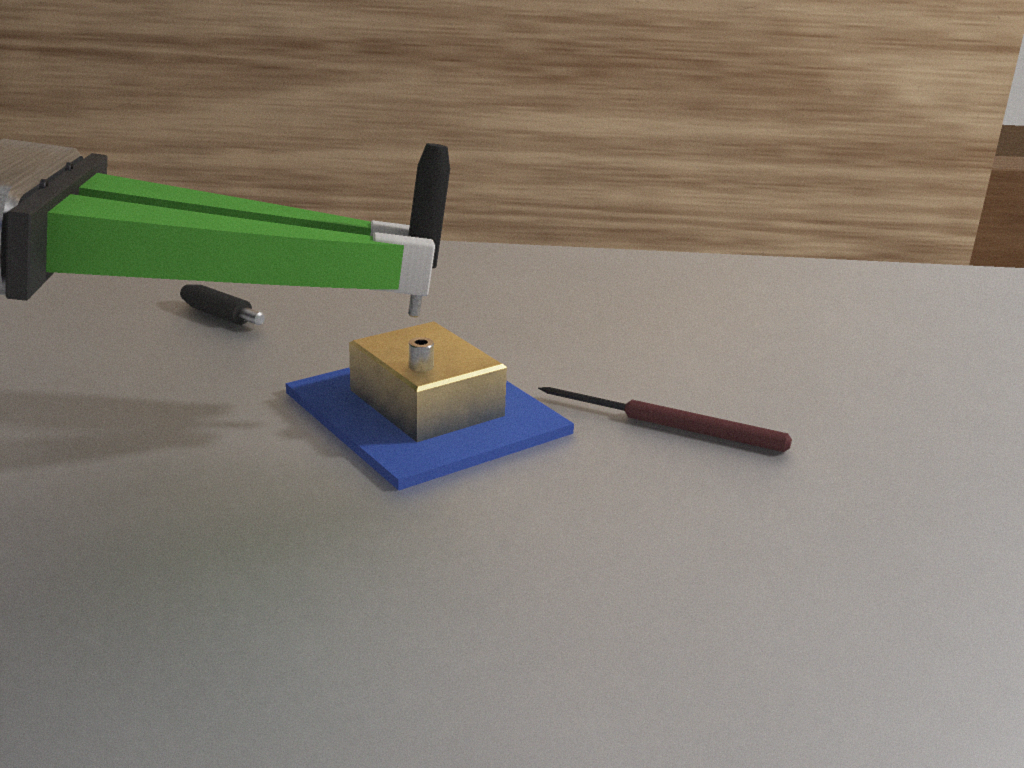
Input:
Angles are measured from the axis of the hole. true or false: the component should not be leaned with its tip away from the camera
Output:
false
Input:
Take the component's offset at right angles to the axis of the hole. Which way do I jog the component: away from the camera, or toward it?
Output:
toward
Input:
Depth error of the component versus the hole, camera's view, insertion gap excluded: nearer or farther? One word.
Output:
farther
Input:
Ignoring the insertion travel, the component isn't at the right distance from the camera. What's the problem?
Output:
It's too far from the camera.
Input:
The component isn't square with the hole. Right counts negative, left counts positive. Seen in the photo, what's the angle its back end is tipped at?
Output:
-7°
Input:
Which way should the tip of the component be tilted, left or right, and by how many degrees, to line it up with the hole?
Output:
Right, 7 degrees
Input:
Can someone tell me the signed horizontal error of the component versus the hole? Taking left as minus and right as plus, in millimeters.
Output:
-2.6 mm
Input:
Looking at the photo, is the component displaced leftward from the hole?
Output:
Yes
